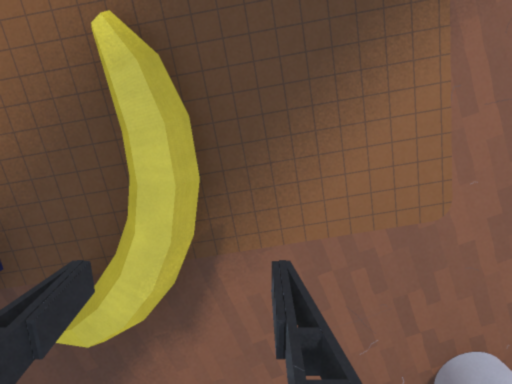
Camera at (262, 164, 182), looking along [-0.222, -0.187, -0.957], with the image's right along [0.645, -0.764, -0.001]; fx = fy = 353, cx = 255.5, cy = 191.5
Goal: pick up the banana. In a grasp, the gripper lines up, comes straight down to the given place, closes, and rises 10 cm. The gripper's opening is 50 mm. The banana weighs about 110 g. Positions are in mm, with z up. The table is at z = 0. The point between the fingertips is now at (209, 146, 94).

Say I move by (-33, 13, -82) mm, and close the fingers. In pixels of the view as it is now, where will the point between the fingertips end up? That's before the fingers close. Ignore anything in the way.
(155, 222)

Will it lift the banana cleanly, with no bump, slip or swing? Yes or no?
Yes

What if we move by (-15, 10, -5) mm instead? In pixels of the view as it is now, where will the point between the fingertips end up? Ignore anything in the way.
(127, 283)

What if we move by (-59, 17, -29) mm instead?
(71, 316)
